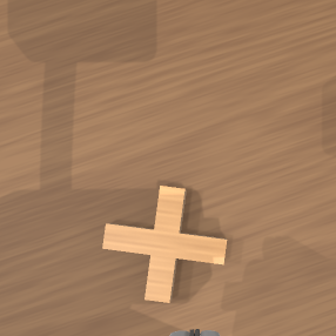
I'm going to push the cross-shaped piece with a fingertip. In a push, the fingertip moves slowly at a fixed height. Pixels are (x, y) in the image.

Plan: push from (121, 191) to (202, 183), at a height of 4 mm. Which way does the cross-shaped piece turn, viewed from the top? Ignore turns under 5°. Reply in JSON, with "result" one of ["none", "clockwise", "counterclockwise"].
{"result": "clockwise"}
